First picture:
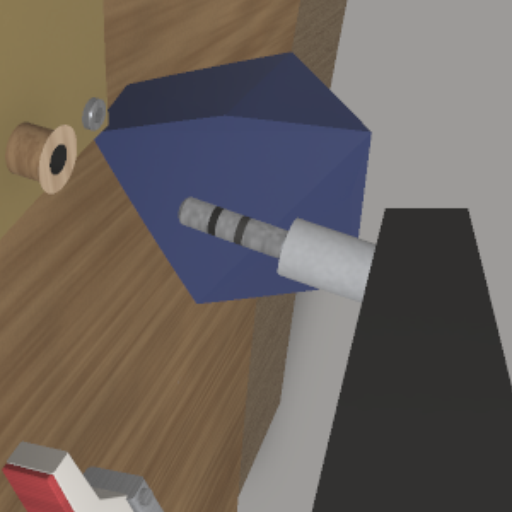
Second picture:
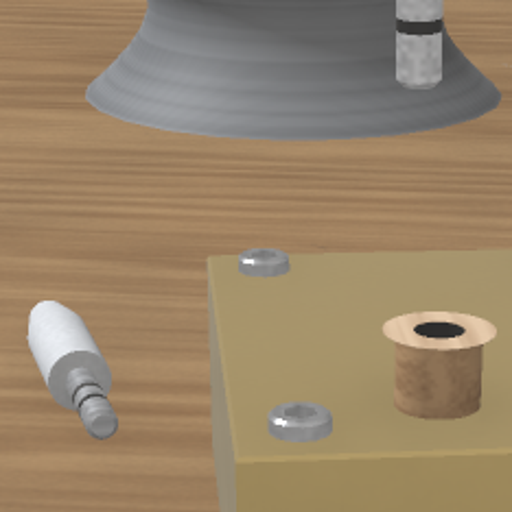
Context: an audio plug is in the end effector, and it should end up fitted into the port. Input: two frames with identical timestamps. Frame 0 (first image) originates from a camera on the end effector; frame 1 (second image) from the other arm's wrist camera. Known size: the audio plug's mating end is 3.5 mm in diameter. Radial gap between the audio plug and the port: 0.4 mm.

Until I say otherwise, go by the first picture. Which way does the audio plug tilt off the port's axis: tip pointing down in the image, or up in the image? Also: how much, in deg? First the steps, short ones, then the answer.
Tip at (182, 209)
20 mm back along its center line: (336, 262)
If it were straight, that would be at (338, 252)
The difference has a component of 10.1 px down in the image
At about 8.52 px/mm, that's 10.1 / 8.52 = 1.2 mm
Its rear end leans asin(1.2 / 20) = 3° that way, so its tip points up in the image
=> up, 3°

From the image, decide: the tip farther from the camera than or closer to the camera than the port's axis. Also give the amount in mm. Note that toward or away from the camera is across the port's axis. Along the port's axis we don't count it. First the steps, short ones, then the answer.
The first picture: tip at (182, 209), port at (58, 159)
The second picture: tip at (418, 85), port at (439, 330)
Let g be the gap along the axis, d the offset away from the first picture's camera, and s the offset downward in the first picture
s ≈ 1.6 mm
In the first picture it looks 16.3 mm out along the axis: 0.86 g + 0.51 d = 16.3
In the second picture it looks -2.2 mm across the axis (right is positive): 0.84 d - 0.54 s = -2.2
Solving: g = 19.9 mm, d = -1.6 mm
=> closer, 1.6 mm

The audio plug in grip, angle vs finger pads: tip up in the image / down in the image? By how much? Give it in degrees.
up, 15°

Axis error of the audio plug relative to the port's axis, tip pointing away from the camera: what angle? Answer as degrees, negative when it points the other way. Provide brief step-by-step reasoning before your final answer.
If it were straight, the audio plug would be seen about 70° from end-on
It's seen about 71° from end-on
Its rear end leans 71 - 70 = 1° farther from the camera, so its tip points closer to the camera
=> -1

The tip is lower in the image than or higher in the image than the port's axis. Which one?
lower

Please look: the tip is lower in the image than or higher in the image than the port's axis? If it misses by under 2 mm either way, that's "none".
none
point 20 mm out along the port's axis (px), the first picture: (190, 198)
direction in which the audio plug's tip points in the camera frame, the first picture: [-0.95, -0.31, 0.01]
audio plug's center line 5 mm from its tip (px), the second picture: (419, 18)
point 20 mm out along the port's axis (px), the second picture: (447, 82)
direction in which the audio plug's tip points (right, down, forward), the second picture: [0.00, 0.86, 0.51]
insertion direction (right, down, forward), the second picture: [-0.02, 0.89, 0.46]
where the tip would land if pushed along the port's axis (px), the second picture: (412, 331)
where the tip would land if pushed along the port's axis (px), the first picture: (49, 169)

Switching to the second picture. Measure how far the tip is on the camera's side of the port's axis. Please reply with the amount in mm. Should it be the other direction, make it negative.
0.4

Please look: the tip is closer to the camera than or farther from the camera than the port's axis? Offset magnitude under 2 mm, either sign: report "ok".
ok
